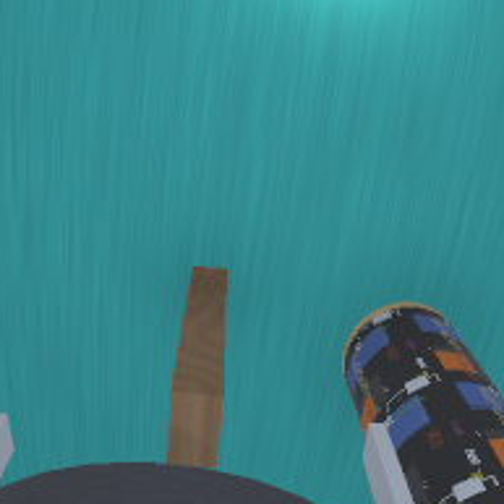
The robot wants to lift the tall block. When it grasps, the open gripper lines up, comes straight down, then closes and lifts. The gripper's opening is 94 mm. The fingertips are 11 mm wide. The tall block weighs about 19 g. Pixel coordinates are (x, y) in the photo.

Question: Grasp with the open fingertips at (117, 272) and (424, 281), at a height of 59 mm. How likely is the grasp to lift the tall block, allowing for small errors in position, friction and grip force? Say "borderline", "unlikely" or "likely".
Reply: unlikely
